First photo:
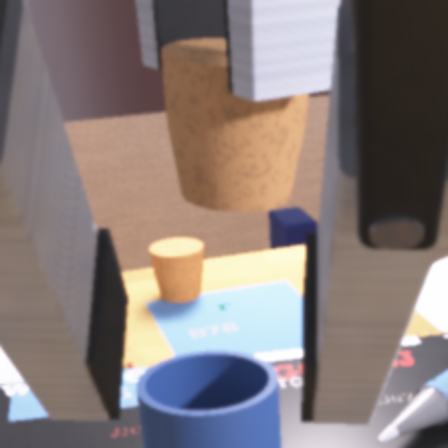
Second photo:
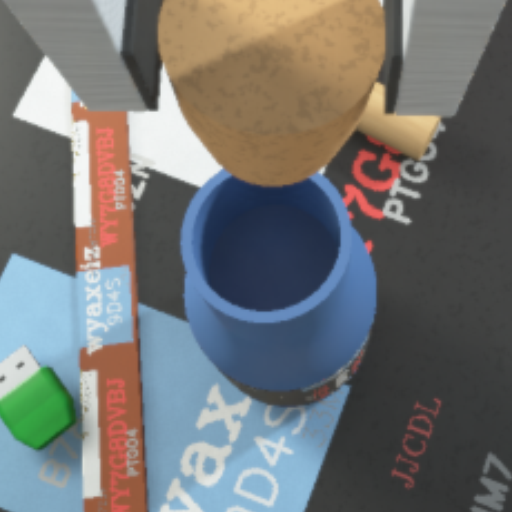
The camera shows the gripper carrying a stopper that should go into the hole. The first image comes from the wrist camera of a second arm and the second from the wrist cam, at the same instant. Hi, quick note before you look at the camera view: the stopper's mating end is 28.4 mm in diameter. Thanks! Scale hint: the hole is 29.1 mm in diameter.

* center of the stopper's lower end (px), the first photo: (235, 194)
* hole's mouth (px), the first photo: (207, 380)
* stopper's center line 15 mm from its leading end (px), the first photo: (236, 123)
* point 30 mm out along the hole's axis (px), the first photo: (196, 259)
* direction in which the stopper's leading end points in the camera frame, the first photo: [-0.04, 0.86, 0.51]
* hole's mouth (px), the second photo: (266, 236)
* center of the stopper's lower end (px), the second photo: (273, 116)
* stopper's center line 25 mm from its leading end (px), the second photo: (273, 43)
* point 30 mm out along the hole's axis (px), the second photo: (255, 194)
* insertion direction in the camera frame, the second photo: [-0.03, 0.35, 0.93]
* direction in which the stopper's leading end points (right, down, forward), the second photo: [-0.08, 0.40, 0.91]
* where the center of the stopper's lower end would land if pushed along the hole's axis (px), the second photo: (286, 193)
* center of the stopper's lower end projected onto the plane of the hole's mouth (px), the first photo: (247, 376)

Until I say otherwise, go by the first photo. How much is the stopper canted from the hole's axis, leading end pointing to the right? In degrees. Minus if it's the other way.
-4

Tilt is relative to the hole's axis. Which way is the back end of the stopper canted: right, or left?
It's canted right.

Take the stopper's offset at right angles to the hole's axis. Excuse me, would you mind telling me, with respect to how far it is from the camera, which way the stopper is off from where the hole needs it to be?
Too far from the camera

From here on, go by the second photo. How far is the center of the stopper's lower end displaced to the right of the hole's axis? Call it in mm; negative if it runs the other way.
+5.5

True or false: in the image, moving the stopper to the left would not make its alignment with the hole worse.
True
